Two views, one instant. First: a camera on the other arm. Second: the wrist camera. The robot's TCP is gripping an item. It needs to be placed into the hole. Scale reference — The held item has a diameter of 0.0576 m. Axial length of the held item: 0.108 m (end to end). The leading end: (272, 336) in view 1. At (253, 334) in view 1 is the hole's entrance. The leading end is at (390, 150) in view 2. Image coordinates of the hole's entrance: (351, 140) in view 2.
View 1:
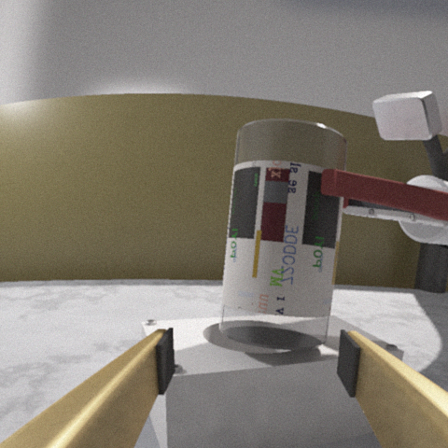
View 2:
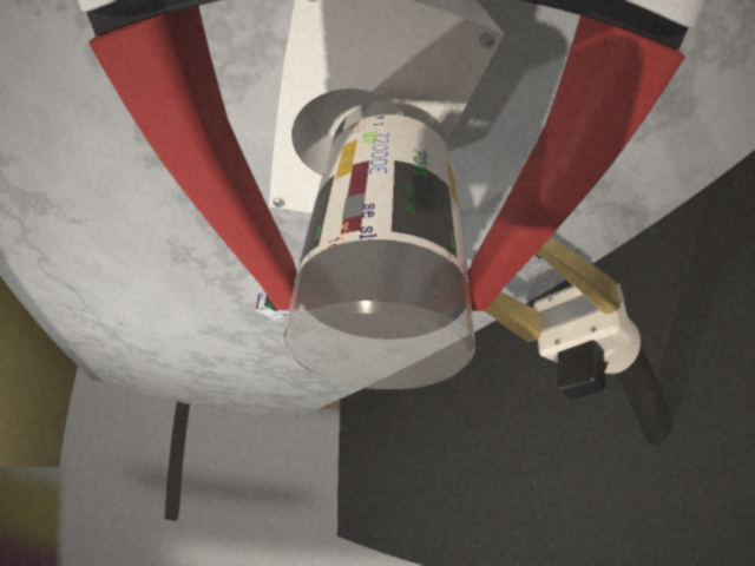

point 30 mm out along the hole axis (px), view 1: (257, 283)
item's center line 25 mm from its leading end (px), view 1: (277, 290)
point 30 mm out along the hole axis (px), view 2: (347, 180)
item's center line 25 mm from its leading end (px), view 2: (389, 181)
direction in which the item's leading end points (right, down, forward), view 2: [0.06, -0.81, 0.59]
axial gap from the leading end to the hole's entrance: 5 mm
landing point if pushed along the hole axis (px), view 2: (390, 144)
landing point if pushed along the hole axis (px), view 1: (271, 345)
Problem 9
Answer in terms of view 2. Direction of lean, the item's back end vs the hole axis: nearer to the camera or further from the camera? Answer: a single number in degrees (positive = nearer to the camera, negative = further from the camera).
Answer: 5.4
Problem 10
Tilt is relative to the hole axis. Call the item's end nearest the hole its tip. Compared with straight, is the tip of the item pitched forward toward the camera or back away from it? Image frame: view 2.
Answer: The tip is pitched back away from the camera.
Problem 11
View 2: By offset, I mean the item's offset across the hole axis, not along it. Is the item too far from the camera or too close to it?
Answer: Too far from the camera, by 2 mm.
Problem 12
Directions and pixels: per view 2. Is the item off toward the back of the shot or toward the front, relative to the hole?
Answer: Toward the back
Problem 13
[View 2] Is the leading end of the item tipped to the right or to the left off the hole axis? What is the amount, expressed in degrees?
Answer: 3.6° right
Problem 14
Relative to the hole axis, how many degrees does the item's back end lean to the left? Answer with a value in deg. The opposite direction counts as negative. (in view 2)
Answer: 3.6
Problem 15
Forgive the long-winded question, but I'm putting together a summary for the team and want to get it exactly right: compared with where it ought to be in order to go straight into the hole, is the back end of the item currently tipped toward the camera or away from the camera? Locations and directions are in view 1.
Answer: Away
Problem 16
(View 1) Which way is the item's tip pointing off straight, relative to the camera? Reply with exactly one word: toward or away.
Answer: toward
